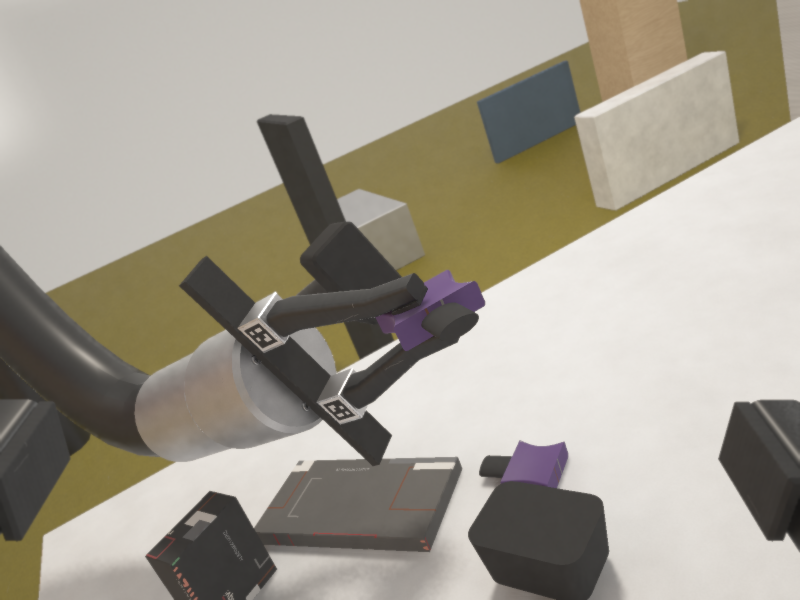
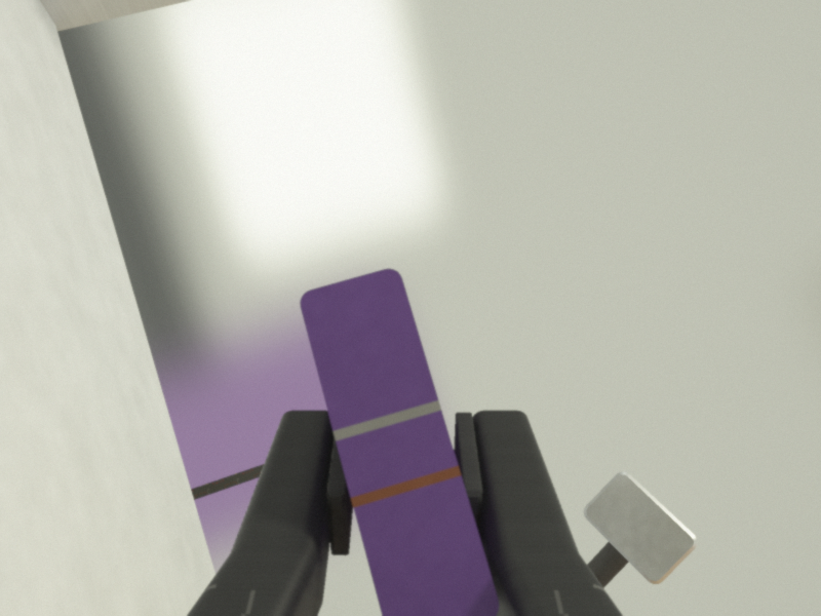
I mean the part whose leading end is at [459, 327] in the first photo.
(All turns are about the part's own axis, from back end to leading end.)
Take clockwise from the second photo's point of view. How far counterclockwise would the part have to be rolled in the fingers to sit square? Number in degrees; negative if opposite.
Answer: -16

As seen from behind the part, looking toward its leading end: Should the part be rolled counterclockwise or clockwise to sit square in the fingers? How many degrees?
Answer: Clockwise, 16°

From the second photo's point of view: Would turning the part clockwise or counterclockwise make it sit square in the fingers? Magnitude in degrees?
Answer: Clockwise, 16°
